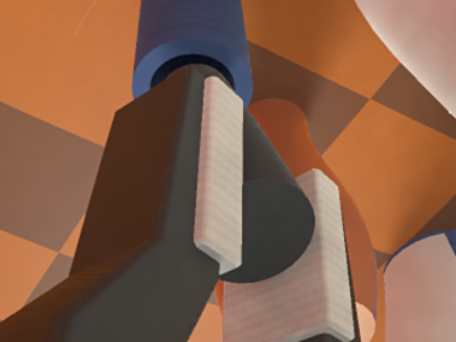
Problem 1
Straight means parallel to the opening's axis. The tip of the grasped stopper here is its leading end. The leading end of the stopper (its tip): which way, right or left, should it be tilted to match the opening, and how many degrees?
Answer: Right, 10°
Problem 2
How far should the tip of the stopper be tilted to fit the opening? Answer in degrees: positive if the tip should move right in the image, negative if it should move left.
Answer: +10°
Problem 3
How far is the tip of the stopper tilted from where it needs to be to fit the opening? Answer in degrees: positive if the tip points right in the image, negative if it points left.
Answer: -10°
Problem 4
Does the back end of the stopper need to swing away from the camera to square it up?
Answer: Yes
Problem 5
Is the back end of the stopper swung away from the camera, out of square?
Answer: No
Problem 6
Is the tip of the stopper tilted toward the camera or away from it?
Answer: away
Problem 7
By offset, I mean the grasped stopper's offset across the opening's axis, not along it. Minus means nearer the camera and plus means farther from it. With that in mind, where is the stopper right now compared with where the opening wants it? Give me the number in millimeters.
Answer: -0.9 mm
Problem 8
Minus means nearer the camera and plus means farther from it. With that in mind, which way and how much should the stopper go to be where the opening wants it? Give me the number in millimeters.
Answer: +0.9 mm
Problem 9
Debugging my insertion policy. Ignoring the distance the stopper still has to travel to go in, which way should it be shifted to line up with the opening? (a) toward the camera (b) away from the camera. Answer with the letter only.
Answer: b
